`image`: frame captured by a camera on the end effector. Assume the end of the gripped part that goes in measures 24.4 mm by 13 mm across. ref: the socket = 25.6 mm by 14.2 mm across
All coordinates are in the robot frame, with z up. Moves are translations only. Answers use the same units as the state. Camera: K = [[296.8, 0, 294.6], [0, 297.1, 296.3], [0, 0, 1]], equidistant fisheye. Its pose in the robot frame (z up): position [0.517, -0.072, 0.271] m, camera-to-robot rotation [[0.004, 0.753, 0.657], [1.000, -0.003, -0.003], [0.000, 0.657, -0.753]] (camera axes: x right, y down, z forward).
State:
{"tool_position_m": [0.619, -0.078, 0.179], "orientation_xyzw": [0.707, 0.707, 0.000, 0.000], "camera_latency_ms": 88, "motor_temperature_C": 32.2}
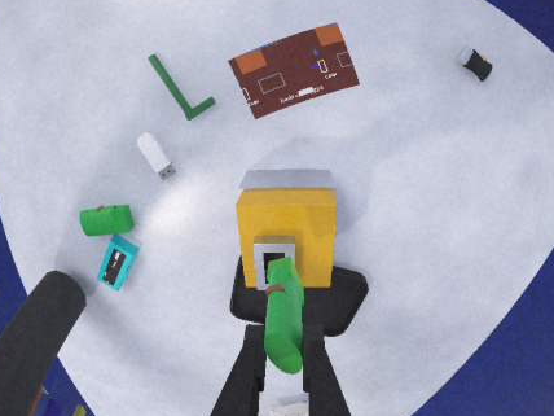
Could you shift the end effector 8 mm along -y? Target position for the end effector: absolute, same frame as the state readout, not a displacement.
[0.619, -0.086, 0.179]
